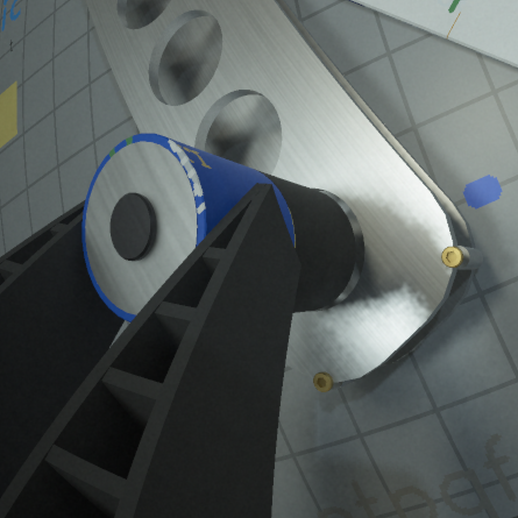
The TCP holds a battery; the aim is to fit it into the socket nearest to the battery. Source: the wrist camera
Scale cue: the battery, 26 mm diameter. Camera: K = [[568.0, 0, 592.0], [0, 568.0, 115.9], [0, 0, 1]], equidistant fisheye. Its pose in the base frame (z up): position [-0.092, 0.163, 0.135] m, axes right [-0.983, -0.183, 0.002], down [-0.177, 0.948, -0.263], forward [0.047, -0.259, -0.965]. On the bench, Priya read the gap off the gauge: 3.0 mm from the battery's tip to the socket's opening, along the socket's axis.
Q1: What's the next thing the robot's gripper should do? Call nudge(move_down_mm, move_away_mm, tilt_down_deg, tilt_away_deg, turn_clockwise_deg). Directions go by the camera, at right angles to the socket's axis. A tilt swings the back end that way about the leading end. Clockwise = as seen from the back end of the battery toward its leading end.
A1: nudge(-0.2, -0.2, 0, 0, 0)
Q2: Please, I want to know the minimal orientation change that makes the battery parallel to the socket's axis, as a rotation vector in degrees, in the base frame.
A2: [0, 0, 0]
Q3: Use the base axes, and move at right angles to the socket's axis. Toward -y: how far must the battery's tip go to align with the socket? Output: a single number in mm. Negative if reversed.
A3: 0.2
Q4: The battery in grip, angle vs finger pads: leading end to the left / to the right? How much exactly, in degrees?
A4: 0°
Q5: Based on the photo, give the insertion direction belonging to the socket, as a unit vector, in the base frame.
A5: [0.00, 0.00, -1.00]
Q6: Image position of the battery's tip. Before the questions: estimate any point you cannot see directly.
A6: [301, 249]
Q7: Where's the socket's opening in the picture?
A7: [309, 249]
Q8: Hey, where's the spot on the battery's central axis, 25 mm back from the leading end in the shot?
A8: [234, 241]
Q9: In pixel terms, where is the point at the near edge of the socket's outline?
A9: [364, 254]
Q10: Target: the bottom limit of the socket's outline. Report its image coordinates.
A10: [306, 310]
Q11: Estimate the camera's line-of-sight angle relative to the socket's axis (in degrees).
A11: 28
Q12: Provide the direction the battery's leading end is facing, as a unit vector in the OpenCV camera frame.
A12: [0.00, 0.26, 0.97]
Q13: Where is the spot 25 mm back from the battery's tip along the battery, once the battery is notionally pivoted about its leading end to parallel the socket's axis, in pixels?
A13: [235, 241]
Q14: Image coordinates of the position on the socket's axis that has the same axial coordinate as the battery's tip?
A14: [302, 248]
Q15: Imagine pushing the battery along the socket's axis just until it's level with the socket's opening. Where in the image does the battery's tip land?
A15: [308, 250]
